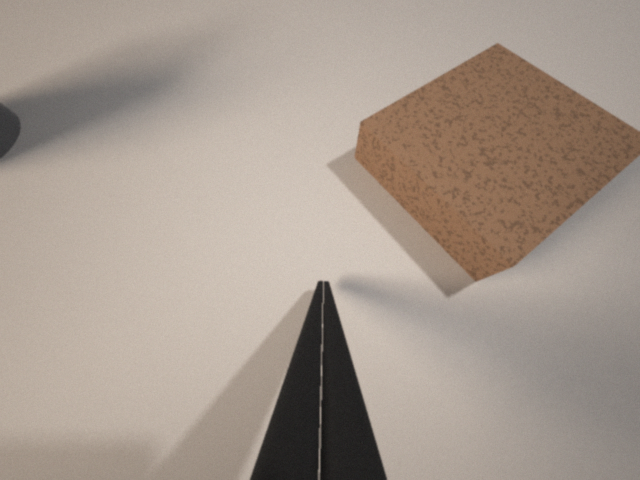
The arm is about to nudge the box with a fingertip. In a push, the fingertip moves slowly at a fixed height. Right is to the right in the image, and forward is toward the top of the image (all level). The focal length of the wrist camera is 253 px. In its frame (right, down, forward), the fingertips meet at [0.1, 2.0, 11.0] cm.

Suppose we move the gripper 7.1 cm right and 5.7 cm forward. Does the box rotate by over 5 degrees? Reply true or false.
false

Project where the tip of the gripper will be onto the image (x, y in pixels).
[460, 175]

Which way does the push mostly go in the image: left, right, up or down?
right

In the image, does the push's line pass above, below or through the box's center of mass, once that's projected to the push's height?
Through it
